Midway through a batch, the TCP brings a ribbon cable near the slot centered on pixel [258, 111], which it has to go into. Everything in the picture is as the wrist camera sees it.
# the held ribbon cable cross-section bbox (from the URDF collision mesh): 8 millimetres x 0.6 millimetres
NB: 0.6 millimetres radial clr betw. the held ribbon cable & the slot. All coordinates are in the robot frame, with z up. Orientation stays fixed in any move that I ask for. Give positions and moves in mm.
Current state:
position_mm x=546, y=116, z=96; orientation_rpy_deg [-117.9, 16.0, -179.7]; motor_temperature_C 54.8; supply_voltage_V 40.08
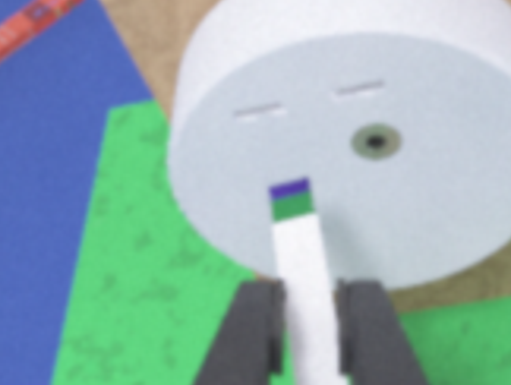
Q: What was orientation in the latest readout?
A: [-117.9, 16.0, -179.7]
